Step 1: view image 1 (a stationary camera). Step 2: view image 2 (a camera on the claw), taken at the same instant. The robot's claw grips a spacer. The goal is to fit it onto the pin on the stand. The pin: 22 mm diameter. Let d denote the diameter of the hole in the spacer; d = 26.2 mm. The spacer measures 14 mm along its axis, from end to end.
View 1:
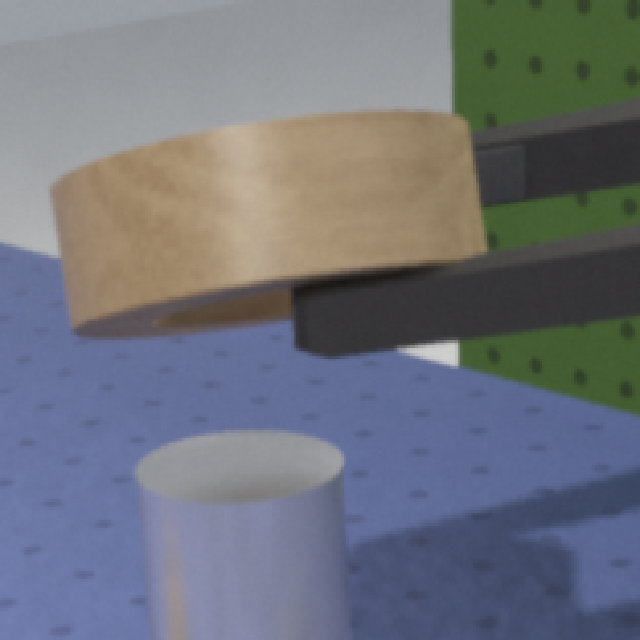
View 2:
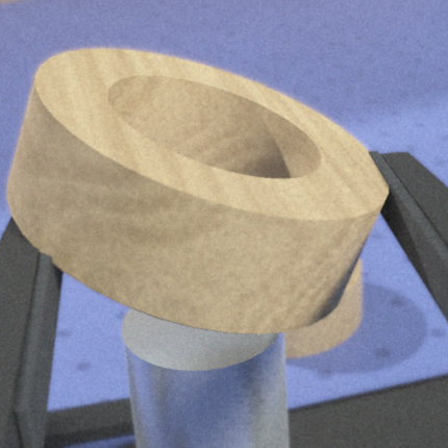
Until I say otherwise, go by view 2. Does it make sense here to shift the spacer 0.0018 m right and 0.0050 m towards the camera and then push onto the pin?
No. That move goes the wrong way. Tilt the spacer's upper end 22 degrees left, pivoting on its leading end. Shift the spacer 0.0018 m right and 0.0050 m away from the camera. Then guide it straight on.
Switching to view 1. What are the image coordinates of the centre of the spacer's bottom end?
[280, 303]
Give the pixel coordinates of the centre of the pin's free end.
[239, 465]
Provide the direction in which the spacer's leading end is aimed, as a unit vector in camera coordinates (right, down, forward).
[0.15, 0.99, 0.06]
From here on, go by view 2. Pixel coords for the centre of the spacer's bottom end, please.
[179, 227]
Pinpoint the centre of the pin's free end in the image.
[202, 321]
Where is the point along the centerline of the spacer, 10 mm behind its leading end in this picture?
[204, 155]
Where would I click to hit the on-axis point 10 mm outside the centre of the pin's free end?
[196, 256]
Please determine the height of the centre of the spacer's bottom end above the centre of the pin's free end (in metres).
0.0171 m
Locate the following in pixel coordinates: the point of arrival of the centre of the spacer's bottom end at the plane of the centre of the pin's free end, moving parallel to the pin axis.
[190, 343]
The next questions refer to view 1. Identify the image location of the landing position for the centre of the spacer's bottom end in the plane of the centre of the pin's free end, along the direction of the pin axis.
[289, 462]
